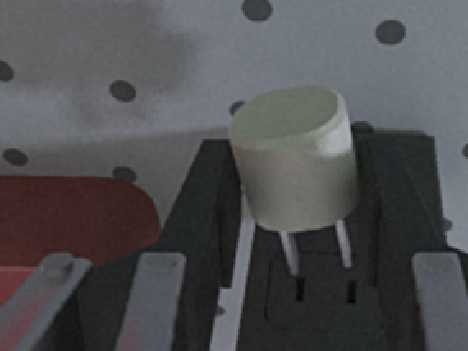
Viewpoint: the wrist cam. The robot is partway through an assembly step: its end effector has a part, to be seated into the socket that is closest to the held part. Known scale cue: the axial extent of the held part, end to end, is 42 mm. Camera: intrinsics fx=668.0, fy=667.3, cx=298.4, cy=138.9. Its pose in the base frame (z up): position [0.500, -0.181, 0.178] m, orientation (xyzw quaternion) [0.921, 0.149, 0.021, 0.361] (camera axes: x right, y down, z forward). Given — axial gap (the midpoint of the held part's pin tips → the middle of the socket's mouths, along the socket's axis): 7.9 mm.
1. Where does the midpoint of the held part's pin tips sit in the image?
[321, 263]

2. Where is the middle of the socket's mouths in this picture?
[325, 290]

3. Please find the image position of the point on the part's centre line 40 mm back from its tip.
[287, 119]

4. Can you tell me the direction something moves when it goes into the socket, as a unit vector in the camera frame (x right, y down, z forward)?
[0.00, 0.74, 0.67]

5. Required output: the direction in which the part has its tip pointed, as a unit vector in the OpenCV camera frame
[0.19, 0.84, 0.50]

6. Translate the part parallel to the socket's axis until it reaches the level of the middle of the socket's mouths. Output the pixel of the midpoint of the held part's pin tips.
[320, 282]

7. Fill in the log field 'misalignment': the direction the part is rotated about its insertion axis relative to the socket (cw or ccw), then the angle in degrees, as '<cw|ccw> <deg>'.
ccw 3.9

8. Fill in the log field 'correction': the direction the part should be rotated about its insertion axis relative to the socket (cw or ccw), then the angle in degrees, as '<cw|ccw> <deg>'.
cw 3.9

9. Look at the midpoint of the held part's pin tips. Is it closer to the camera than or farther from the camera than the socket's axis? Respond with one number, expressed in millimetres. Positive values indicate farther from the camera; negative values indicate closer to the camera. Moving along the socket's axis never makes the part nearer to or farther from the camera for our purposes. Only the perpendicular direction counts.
+2

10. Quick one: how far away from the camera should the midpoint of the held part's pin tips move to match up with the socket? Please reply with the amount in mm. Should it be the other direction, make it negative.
-2

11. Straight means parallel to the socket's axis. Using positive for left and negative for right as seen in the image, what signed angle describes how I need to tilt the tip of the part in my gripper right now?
11.9°

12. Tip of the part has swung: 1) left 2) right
2

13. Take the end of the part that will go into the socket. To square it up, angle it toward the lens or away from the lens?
Away from the lens

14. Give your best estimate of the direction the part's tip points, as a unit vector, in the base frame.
[0.48, -0.86, 0.18]

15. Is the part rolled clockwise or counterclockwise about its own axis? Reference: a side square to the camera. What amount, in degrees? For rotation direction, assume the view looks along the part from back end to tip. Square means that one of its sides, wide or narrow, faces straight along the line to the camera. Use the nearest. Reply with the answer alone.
clockwise, 8.4°

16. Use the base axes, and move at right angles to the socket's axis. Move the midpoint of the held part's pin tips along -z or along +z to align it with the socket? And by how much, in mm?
+z, 2 mm

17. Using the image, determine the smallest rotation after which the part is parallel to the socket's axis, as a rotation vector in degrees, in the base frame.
[10, 3, -12]

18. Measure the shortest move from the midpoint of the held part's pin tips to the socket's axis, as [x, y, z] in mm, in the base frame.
[1.2, 0.4, 2.0]
